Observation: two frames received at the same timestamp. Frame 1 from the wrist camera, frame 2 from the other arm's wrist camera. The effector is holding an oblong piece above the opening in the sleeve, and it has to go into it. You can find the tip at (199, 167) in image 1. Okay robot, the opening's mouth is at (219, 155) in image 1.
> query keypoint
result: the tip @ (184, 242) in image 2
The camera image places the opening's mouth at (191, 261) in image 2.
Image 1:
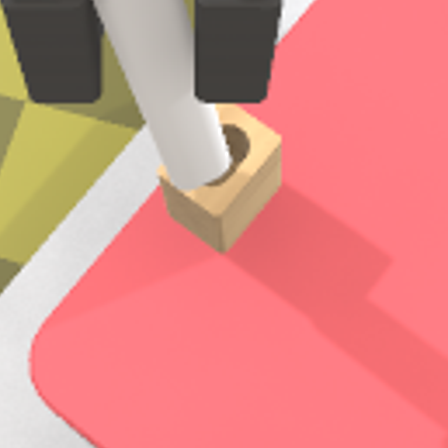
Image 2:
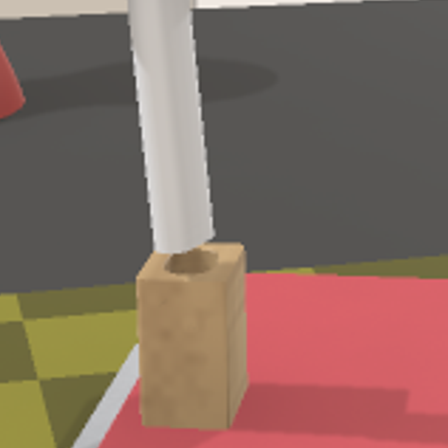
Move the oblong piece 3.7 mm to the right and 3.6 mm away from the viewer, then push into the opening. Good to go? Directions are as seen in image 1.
Not yet. Tilt the oblong piece's upper end 4° to the right, pivoting on its tip. Roll it 25° anticlockwise, as seen from its upper end. Then make that move, and push it straight in.
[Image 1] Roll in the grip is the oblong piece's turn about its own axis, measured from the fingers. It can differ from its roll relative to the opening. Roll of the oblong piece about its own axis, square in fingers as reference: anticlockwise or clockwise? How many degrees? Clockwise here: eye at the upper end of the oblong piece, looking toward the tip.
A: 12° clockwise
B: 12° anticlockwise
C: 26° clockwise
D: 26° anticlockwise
D
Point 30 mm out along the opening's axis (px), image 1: (210, 88)
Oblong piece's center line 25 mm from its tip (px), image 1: (179, 110)
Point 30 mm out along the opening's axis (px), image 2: (186, 79)
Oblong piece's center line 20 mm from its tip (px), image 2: (171, 119)
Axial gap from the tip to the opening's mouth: 4.9 mm
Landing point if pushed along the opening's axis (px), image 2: (185, 271)
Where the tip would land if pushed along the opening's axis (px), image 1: (201, 176)
